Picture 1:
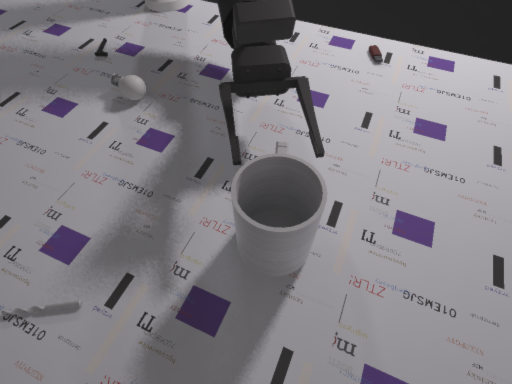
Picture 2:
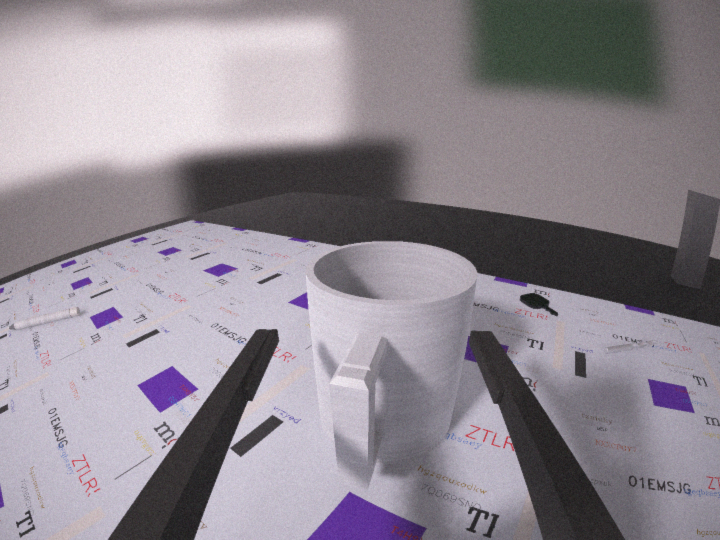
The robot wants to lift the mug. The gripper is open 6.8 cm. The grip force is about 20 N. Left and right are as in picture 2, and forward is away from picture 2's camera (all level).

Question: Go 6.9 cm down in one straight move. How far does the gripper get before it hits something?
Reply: About 5.4 cm
